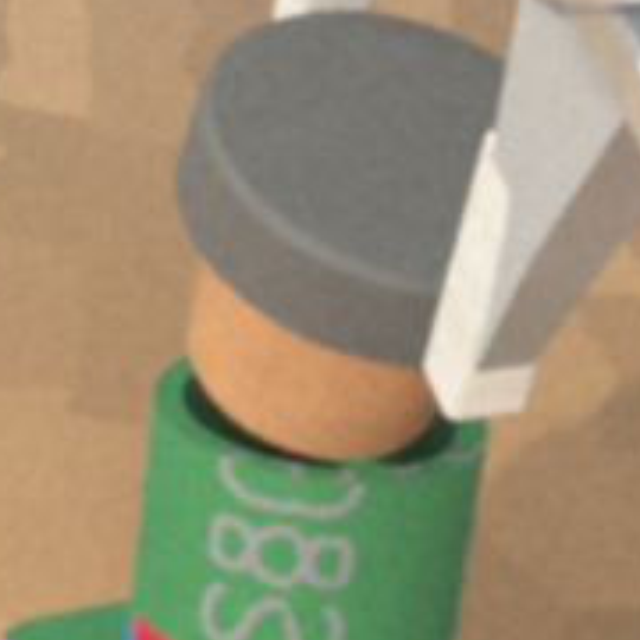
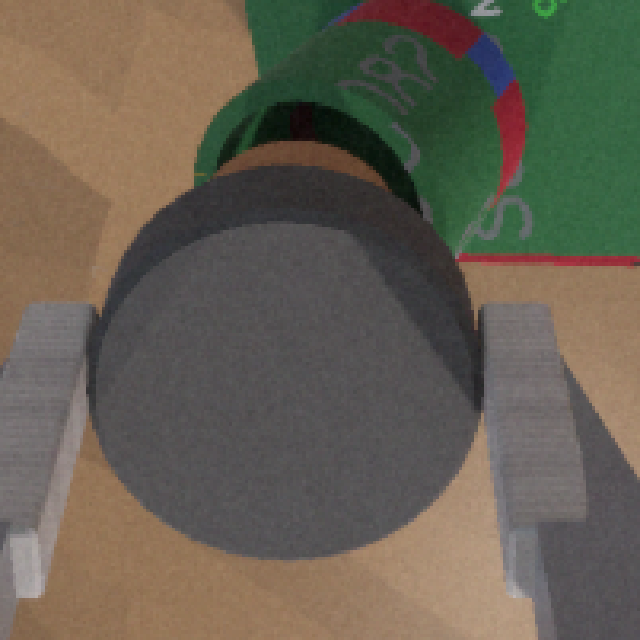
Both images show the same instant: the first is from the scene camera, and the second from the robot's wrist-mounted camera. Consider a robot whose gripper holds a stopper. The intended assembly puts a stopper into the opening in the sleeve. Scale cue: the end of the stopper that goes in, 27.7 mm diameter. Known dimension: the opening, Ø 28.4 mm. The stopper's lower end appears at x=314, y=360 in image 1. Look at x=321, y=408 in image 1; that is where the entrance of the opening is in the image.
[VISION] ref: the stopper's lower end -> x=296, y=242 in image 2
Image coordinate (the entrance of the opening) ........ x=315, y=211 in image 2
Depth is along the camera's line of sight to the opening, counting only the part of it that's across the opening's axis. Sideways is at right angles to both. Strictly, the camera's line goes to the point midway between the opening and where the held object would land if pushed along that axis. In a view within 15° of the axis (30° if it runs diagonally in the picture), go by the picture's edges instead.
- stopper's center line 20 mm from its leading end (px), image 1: x=372, y=218
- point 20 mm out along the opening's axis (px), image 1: x=346, y=223
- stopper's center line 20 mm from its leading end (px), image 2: x=289, y=337
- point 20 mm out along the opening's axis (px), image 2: x=238, y=292
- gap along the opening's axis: 5 mm
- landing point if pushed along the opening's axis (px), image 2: x=315, y=222
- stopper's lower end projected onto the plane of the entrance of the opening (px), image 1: x=307, y=408
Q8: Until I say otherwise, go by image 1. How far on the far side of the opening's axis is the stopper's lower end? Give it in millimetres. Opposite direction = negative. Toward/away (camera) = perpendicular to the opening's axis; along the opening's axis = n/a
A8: -1
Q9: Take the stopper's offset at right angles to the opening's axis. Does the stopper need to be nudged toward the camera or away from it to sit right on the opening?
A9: Away from it
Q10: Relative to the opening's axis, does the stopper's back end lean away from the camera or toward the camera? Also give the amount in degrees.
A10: 21° toward
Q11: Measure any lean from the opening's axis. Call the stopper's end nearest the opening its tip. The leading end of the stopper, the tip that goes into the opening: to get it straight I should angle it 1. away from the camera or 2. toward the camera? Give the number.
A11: 2
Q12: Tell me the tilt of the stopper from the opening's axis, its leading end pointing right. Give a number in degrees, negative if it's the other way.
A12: -10
